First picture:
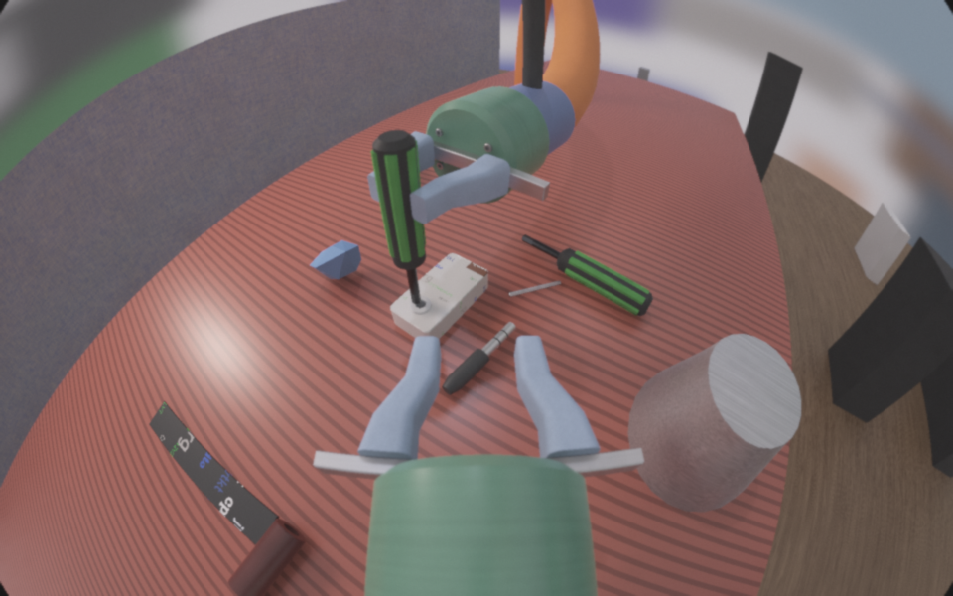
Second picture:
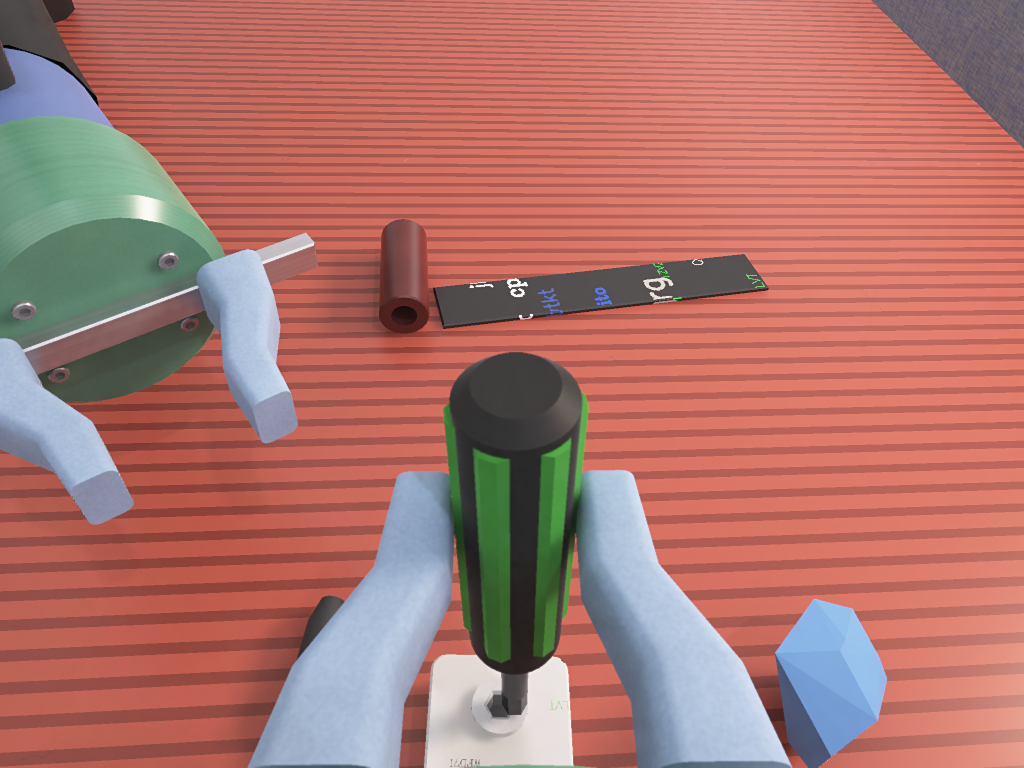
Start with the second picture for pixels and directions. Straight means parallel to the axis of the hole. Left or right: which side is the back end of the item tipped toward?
Left

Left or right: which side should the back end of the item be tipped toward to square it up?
Right

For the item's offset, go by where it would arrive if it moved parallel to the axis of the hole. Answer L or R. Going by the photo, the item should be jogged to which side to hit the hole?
L

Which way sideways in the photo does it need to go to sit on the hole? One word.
left
